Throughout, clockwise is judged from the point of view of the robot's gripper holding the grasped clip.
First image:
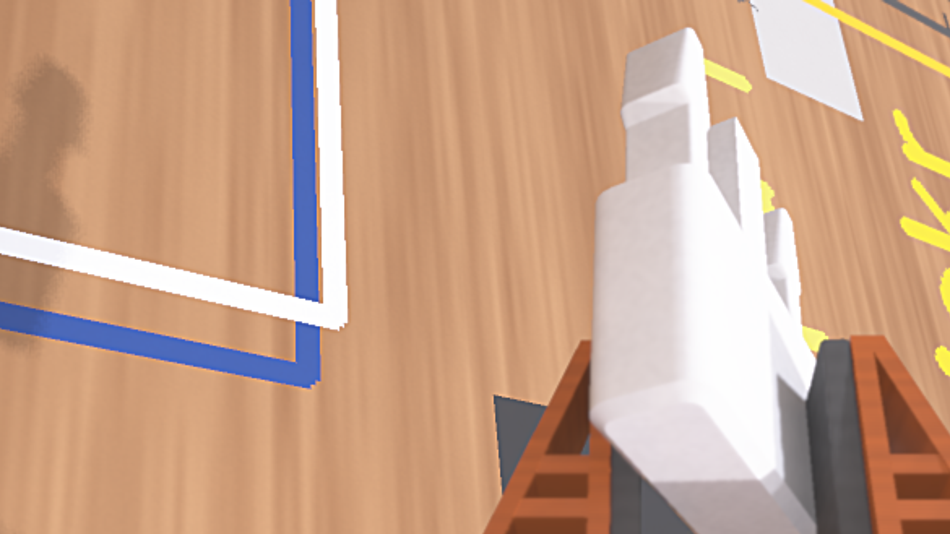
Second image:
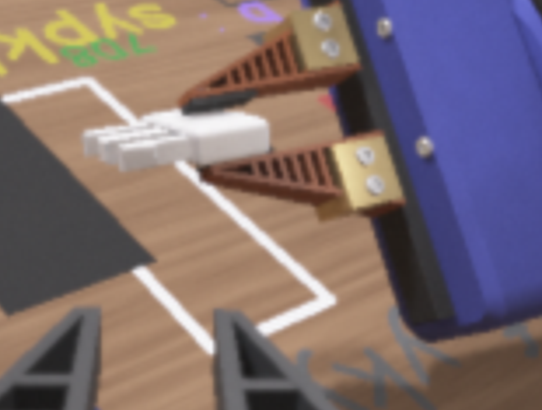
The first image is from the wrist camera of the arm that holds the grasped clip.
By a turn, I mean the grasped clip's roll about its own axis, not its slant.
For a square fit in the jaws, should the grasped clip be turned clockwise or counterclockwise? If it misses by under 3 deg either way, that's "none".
Clockwise
